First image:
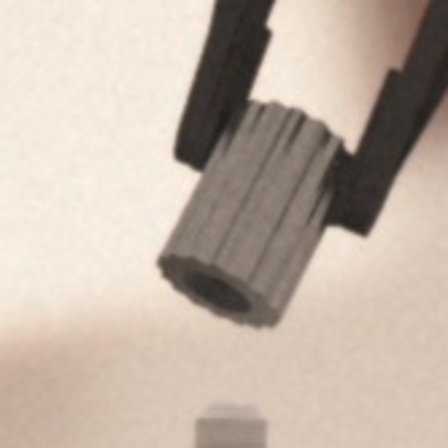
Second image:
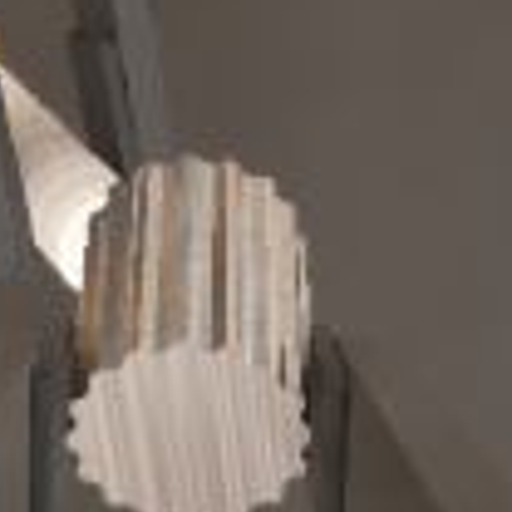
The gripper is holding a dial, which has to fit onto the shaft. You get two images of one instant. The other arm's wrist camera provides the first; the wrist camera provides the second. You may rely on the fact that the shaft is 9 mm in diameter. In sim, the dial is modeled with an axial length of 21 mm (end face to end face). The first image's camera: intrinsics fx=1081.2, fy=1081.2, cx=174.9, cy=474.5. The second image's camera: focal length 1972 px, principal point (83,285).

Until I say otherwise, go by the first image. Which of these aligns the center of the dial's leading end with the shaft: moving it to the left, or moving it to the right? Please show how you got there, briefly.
Leading end at (217,293), shaft at (232,404)
Gap along the axis ≈ 12.9 mm
Pushed straight on, it lands at (212,402)
Its miss has a component of 19.2 px to the left
Scale that way ≈ 8.3 px/mm
Offset = 19.2 / 8.3 = 2.3 mm
Answer: Right
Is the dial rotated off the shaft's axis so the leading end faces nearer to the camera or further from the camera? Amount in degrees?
Nearer, 13 deg
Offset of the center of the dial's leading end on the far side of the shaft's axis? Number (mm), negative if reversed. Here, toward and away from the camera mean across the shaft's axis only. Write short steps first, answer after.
The first image: leading end at (217,293), shaft at (232,404)
The second image: leading end at (193,246), shaft at (117,253)
Let g be the gap along the axis, d the offset away from the first image's camera, and s the offset to the right in the first image
s ≈ -2.3 mm
In the first image it looks 13.1 mm out along the axis: 1.0 g - 0.04 d = 13.1
In the second image it looks 3.6 mm out along the axis: 0.49 g + 0.75 d - 0.45 s = 3.6
Solving: g = 12.9 mm, d = -5.0 mm
Answer: -5.0
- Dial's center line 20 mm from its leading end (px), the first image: (289,152)
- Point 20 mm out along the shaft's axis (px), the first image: (238,241)
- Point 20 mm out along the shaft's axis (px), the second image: (209,350)
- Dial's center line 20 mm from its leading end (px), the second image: (189,425)
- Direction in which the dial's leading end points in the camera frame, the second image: [0.06, -0.62, 0.79]
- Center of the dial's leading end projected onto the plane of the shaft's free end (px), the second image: (134,190)
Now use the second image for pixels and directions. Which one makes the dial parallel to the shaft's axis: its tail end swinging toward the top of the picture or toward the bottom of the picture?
Up
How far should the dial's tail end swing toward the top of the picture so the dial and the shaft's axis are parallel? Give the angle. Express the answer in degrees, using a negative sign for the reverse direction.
15
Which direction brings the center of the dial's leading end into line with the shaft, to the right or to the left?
Left
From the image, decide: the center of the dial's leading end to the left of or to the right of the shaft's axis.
Right
